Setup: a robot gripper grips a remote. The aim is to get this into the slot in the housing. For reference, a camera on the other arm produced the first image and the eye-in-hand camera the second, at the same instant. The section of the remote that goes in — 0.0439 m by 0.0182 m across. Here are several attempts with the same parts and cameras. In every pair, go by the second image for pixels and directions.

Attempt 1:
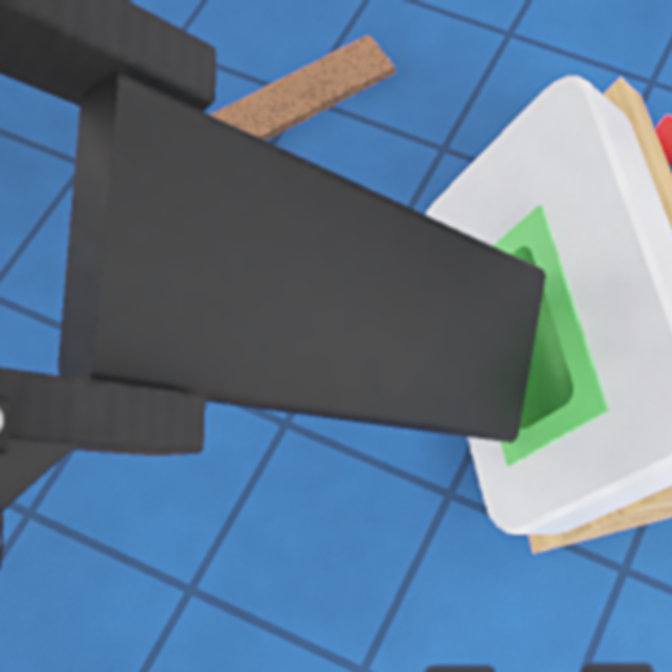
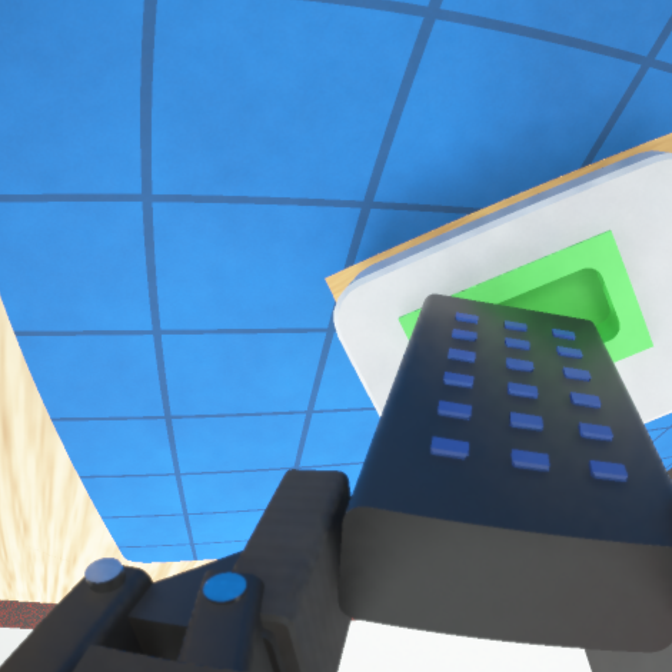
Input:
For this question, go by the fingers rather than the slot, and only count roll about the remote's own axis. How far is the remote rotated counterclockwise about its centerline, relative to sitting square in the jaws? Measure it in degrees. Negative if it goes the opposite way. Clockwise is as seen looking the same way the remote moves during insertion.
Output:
-11
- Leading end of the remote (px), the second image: (506, 340)
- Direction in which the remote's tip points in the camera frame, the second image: [-0.01, -0.29, 0.96]

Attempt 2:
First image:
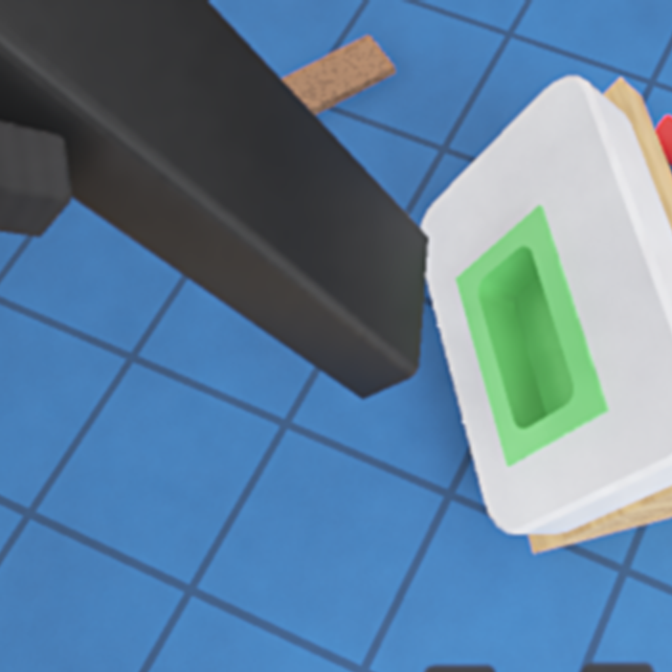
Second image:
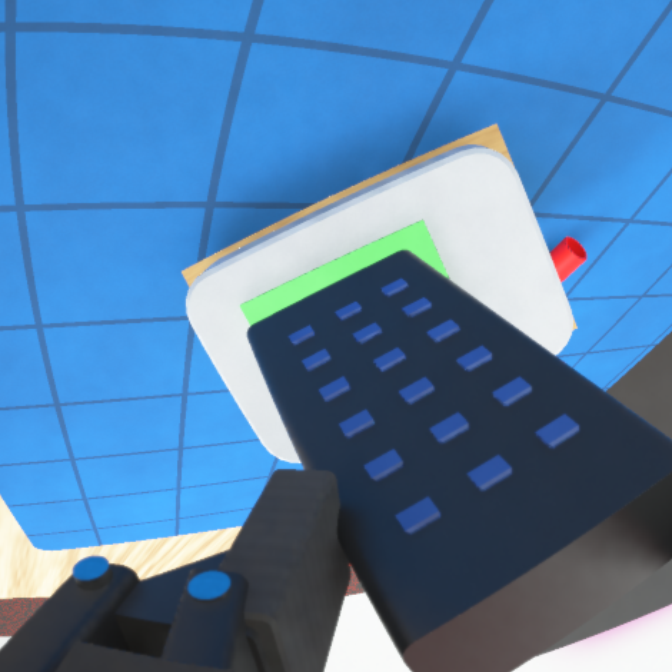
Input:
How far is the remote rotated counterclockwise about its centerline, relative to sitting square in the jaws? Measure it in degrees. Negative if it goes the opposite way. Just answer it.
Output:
15
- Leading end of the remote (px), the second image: (341, 318)
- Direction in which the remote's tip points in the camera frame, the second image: [-0.50, -0.36, 0.79]

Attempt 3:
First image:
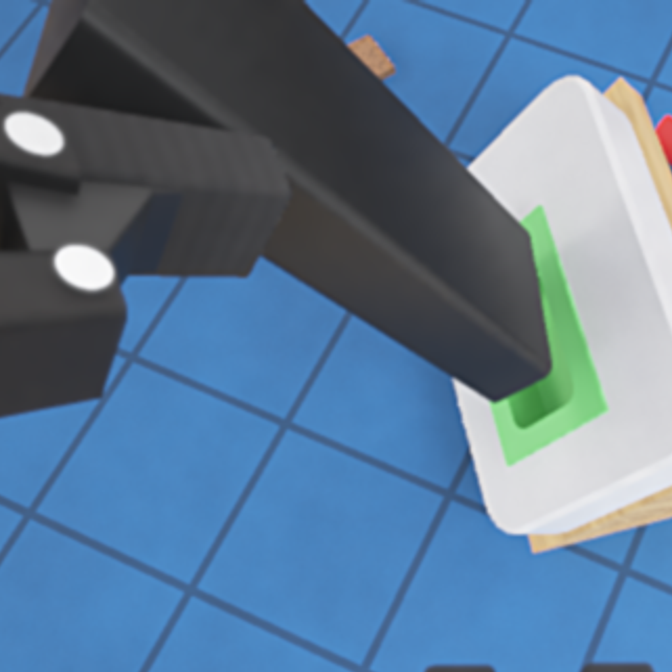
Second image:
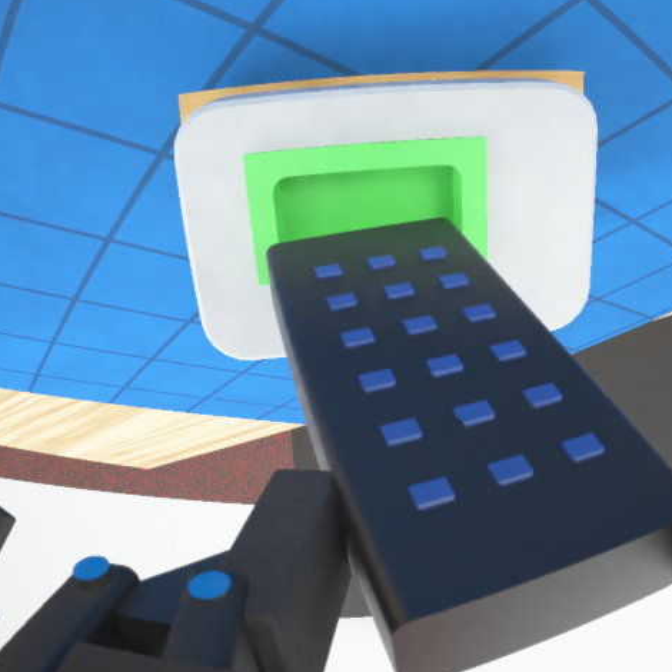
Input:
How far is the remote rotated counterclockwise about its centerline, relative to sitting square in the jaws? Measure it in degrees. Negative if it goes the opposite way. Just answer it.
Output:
-4
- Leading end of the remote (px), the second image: (363, 264)
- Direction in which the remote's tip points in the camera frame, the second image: [-0.42, -0.52, 0.75]
